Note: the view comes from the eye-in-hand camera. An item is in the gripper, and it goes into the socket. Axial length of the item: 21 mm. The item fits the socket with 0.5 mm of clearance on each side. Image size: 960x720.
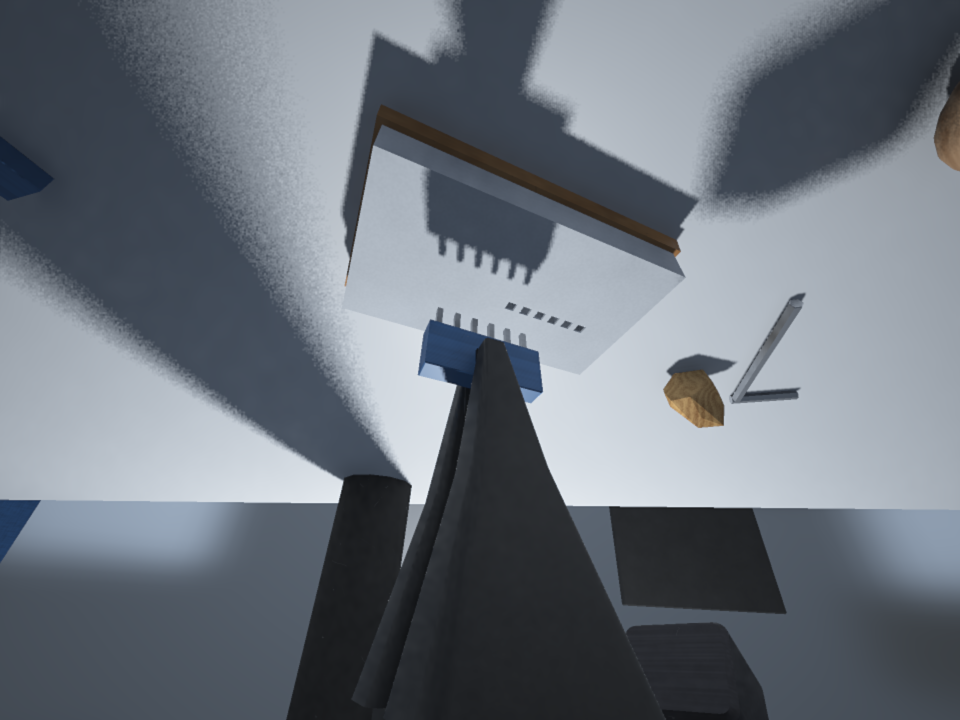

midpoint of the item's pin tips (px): (482, 322)
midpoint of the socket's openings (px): (546, 318)
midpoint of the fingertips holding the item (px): (479, 359)
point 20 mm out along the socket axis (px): (553, 367)
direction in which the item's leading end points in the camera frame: [0.01, -0.78, 0.62]
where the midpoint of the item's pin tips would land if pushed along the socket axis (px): (482, 297)
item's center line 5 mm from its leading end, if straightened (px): (482, 335)
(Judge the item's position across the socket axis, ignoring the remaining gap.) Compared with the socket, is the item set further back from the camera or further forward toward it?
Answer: Further forward
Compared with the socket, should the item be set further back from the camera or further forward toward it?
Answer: Further back
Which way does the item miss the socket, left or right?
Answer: left
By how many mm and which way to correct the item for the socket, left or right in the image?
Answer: 19.1 mm right
